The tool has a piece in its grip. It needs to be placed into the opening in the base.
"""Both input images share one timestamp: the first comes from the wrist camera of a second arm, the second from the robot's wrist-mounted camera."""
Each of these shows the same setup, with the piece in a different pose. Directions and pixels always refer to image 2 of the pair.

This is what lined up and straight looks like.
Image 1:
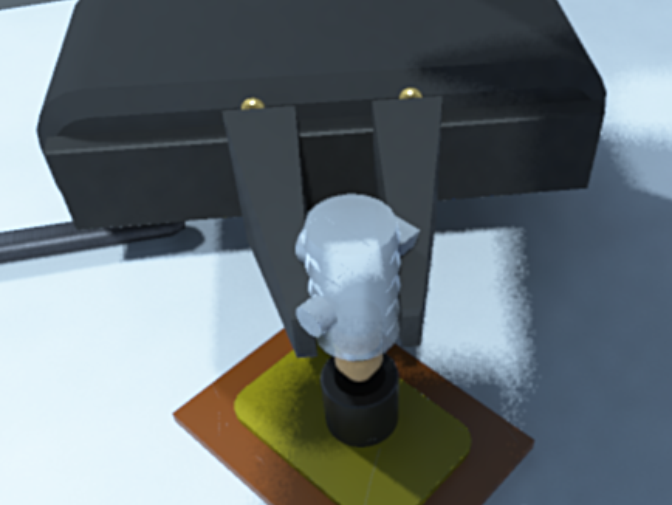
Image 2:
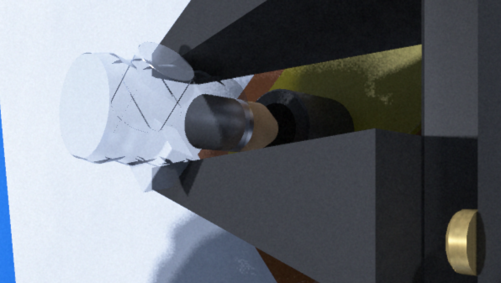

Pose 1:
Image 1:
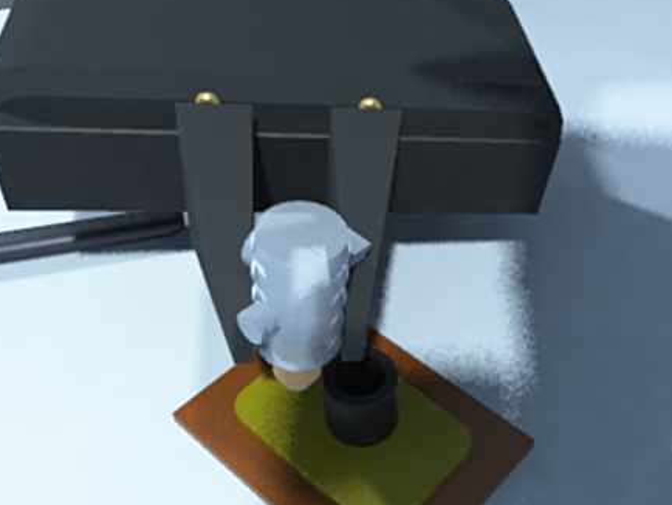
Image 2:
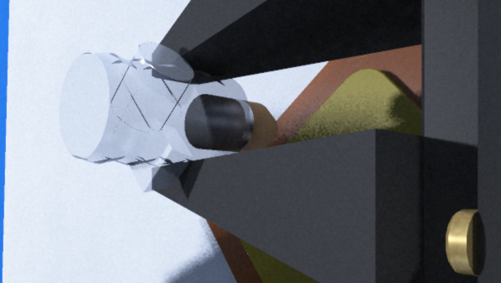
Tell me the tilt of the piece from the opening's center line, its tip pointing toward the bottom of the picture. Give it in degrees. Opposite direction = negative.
-6.5
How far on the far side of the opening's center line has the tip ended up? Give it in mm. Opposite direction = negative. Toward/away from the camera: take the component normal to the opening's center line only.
4.9
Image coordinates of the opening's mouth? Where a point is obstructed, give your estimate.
(279, 197)

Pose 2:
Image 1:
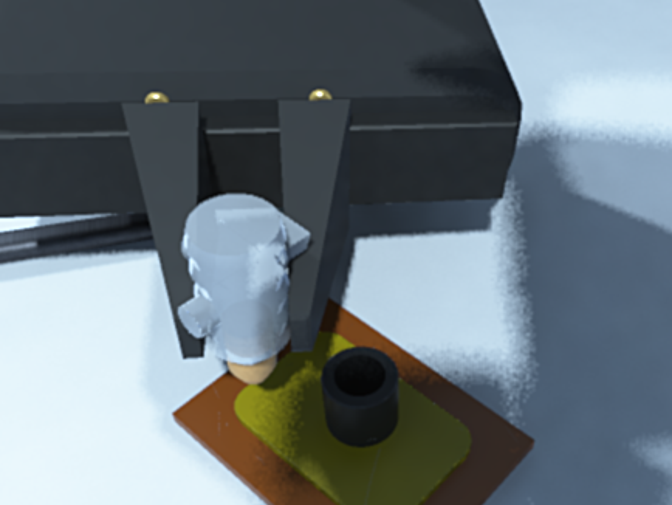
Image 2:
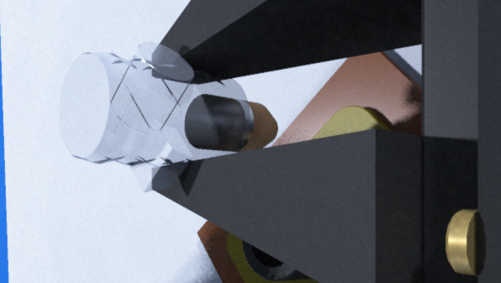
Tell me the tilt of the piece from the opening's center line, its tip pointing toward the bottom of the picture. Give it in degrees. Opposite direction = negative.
-3.1
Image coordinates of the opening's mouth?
(271, 239)

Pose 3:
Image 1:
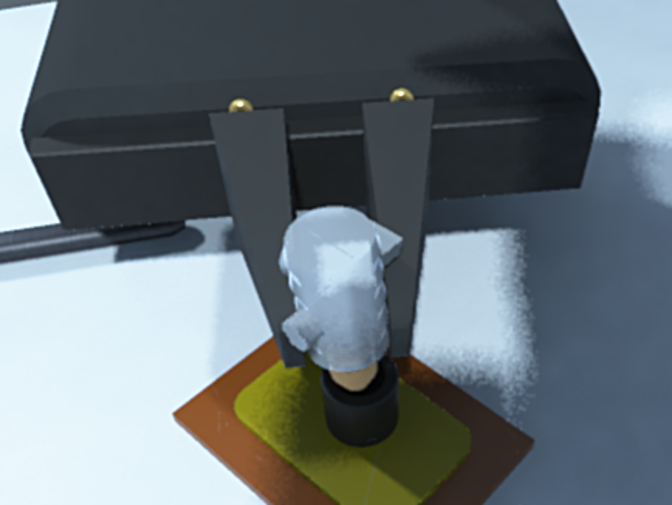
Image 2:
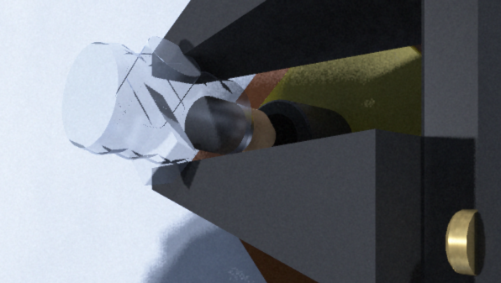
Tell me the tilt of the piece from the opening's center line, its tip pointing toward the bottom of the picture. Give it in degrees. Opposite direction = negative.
4.0
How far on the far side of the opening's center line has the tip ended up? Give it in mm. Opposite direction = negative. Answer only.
1.7
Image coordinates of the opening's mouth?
(273, 141)
